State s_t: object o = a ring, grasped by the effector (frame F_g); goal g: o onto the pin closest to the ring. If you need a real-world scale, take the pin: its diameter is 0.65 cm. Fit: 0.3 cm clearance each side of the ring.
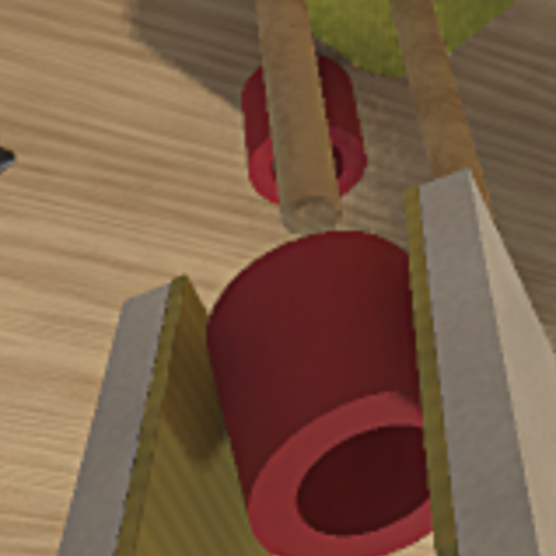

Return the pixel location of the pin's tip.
[312, 221]
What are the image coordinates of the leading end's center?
[314, 313]
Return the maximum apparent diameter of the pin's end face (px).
50 px
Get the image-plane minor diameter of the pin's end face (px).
33 px
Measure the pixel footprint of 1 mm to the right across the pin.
9.4
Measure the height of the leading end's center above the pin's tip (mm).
19.5 mm
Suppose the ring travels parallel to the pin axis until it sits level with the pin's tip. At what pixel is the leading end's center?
[292, 149]
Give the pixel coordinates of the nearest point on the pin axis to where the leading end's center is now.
[336, 386]
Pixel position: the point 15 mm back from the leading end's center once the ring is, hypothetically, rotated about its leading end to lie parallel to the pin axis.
[337, 474]
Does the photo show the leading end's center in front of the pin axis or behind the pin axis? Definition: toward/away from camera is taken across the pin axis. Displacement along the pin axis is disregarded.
In front
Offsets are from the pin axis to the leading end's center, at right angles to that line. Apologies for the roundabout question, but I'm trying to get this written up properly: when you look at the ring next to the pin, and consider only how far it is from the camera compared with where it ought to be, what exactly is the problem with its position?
It's too close to the camera
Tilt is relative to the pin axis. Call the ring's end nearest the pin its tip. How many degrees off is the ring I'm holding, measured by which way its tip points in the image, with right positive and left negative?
-9°
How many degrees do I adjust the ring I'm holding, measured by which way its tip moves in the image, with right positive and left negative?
9°
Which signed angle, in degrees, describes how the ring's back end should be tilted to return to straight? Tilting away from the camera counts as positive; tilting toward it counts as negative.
+5°
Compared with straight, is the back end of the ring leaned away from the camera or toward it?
Toward the camera
